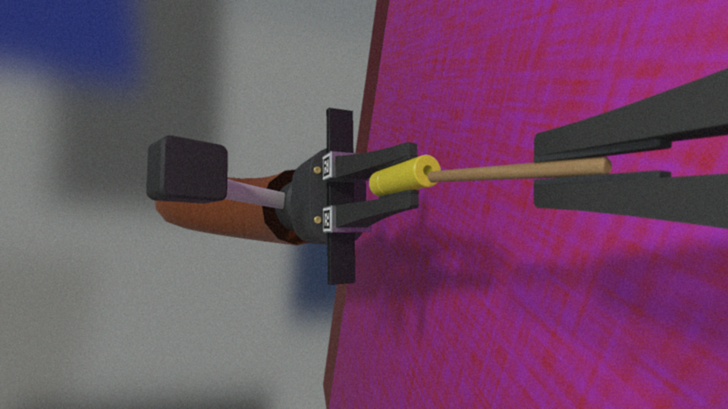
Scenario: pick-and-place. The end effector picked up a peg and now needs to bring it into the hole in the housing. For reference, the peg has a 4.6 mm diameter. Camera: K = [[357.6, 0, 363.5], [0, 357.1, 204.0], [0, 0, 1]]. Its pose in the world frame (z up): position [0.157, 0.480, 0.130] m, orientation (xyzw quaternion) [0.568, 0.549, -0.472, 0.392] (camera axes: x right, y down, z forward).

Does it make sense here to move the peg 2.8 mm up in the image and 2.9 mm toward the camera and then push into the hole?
Not yet. That move goes the wrong way. Swing the peg's rear end 6.5° up in the image, pivoting on its tip. Shift the peg 2.8 mm up in the image and 2.9 mm away from the camera. Then push it straight in.
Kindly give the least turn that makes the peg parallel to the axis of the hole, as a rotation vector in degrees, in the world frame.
[3, 1, 6]
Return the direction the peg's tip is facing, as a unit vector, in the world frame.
[-0.10, -0.97, 0.22]
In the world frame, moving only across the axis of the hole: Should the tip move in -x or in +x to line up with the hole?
-x
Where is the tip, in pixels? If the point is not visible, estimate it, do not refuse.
[431, 176]
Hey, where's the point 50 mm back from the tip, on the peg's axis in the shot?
[539, 170]
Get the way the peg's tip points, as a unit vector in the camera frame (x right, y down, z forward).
[-0.45, -0.03, 0.89]
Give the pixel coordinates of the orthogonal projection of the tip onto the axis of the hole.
[435, 168]
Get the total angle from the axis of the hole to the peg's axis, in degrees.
6.6°
